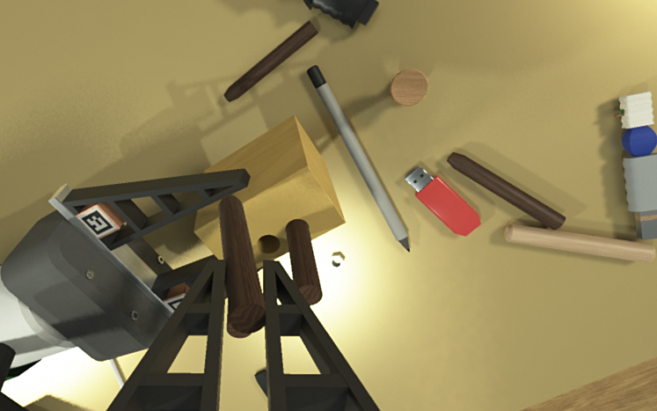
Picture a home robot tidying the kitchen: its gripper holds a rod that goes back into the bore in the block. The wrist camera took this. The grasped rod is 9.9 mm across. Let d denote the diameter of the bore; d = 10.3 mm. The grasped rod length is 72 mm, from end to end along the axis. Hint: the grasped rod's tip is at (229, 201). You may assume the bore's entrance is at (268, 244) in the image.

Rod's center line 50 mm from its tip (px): (240, 270)
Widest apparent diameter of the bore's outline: 23 px
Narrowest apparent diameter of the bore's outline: 19 px
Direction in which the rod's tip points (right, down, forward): [-0.09, -0.41, 0.91]
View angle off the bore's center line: 36 degrees
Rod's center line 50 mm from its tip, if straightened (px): (224, 284)
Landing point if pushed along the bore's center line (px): (229, 197)
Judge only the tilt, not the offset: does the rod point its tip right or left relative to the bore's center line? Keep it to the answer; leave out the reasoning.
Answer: Left
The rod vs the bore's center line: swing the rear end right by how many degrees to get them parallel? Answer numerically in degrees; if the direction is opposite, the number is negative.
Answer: -6
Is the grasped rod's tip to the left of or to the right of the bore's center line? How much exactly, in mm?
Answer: Left, 16.1 mm
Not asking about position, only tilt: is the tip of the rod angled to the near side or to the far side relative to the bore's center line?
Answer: Far side
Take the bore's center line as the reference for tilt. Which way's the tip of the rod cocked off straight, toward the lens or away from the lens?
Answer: Away
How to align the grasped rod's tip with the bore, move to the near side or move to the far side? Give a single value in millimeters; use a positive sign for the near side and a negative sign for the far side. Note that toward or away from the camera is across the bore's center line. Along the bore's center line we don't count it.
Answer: -24.0
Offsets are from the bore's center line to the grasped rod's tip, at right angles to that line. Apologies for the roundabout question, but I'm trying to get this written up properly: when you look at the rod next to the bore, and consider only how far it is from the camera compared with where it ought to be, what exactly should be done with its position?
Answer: Move it farther from the camera
